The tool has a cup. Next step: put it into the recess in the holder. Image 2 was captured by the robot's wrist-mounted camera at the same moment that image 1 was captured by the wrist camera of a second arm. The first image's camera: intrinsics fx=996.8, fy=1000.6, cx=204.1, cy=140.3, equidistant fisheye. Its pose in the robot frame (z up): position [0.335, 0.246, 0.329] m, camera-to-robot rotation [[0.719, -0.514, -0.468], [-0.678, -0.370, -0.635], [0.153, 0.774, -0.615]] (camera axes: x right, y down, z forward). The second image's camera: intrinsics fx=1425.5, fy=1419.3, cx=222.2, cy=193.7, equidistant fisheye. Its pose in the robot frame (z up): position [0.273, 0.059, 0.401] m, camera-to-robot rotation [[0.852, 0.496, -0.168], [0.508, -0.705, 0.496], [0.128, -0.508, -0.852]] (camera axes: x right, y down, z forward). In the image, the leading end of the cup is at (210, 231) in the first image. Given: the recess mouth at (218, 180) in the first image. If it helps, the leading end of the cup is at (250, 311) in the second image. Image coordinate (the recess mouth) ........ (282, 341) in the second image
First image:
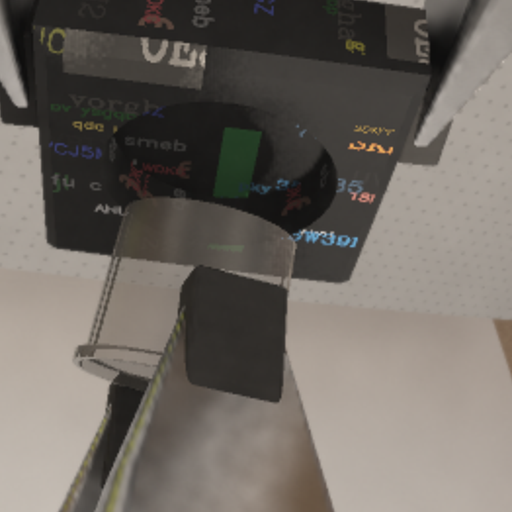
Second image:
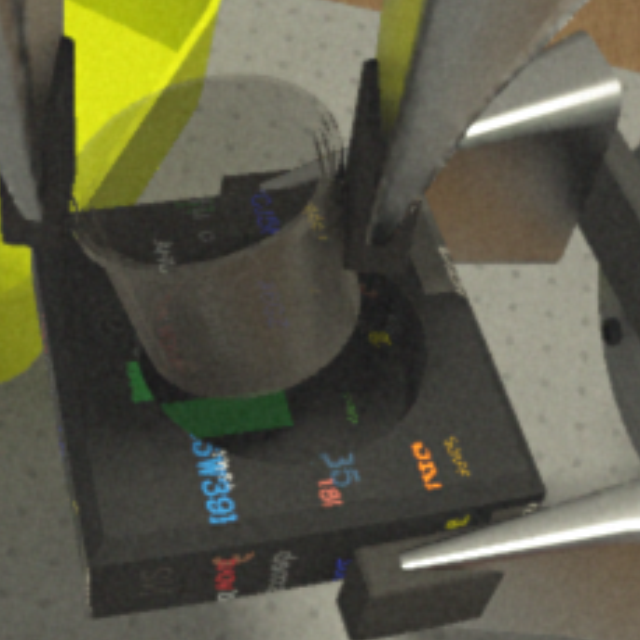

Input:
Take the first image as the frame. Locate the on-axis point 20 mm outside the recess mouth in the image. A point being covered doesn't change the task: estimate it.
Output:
(207, 288)

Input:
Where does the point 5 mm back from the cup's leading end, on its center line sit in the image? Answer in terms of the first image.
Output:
(203, 260)

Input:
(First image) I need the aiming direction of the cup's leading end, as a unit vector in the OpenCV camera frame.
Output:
[0.21, -0.90, 0.37]

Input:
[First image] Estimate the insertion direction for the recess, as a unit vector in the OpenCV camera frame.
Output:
[0.09, -0.78, 0.62]

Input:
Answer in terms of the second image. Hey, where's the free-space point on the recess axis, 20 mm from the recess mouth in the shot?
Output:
(297, 238)

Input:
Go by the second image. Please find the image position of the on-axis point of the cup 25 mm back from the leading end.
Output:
(201, 169)

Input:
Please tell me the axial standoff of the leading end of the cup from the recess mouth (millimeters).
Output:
6.8 mm

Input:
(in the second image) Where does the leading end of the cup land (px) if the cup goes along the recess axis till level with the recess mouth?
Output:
(246, 344)

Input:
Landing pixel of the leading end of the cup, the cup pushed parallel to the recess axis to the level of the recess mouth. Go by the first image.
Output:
(213, 196)

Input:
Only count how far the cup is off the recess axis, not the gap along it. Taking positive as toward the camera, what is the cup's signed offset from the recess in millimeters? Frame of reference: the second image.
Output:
+1.2 mm

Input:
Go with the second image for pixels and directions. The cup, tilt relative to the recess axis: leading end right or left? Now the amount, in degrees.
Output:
Right, 17 degrees

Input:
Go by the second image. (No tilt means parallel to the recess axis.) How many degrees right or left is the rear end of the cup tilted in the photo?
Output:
17° left.

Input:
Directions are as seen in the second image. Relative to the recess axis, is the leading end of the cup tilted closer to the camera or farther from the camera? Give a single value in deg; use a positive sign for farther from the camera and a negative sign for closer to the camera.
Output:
0

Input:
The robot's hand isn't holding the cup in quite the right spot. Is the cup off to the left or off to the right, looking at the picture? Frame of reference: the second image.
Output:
It's off to the left.

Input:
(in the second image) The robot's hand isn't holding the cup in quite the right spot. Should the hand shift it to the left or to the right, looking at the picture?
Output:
It should shift it to the right.
